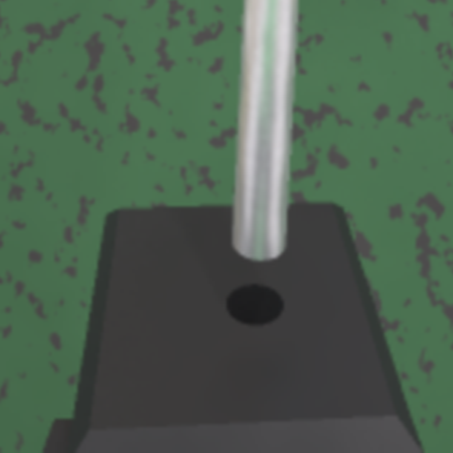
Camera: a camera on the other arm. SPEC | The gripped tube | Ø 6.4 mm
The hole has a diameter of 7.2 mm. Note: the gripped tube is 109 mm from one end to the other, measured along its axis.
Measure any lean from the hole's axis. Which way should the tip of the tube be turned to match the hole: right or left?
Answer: Right
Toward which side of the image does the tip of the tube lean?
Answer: Left
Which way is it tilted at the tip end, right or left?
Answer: left
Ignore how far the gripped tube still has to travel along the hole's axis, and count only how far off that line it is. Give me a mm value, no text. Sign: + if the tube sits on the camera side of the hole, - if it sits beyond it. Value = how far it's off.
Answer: 2.4
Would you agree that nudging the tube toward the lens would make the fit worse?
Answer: Yes
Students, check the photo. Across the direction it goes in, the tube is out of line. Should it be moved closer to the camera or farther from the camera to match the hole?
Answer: Farther
